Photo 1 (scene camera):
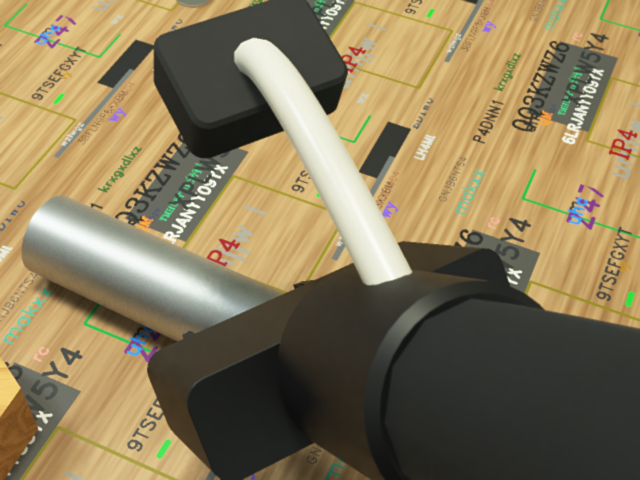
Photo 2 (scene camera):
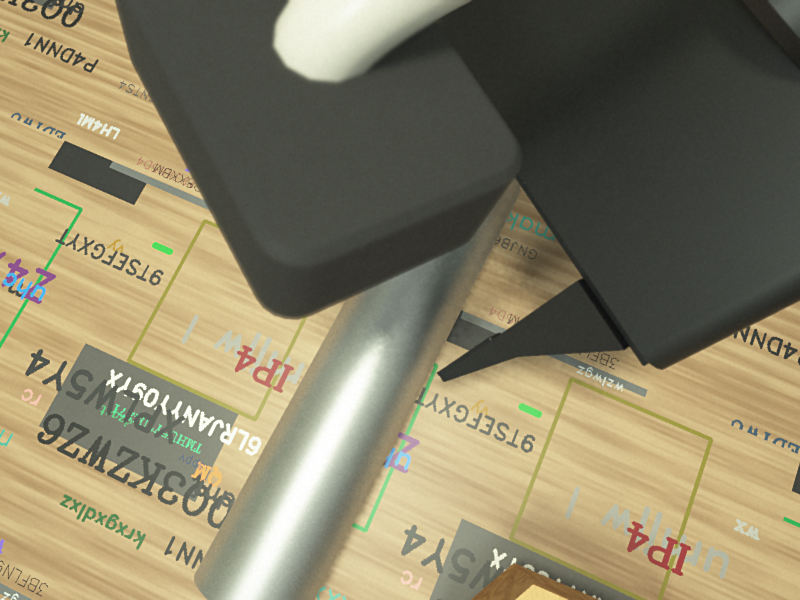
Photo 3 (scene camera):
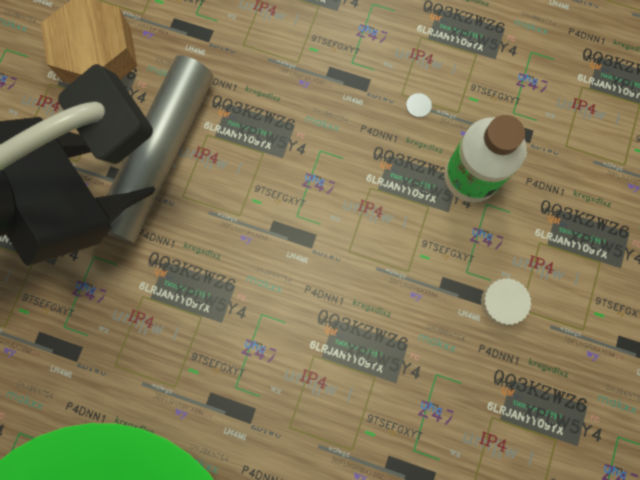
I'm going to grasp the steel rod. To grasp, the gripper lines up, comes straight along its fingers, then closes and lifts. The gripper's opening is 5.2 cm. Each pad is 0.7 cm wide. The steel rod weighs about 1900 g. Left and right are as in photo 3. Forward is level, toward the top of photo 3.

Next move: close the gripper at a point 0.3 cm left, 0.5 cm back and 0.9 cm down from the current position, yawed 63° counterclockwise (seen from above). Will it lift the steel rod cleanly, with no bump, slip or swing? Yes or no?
No
